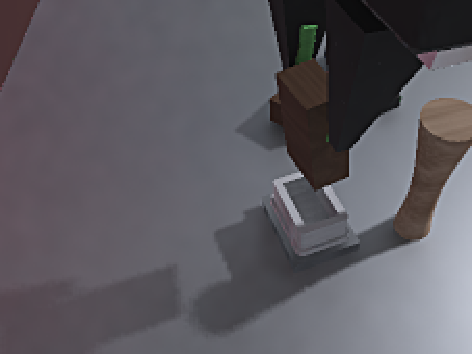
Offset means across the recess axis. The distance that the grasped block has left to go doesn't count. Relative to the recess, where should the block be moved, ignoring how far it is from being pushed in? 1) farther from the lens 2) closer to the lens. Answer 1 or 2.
1
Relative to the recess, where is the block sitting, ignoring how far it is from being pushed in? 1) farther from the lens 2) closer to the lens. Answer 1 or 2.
2
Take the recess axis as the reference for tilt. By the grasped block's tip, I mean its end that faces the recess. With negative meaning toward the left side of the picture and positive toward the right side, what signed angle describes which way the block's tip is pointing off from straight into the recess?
+7°
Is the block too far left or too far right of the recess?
right
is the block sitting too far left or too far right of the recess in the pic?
too far right
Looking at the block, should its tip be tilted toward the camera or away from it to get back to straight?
away
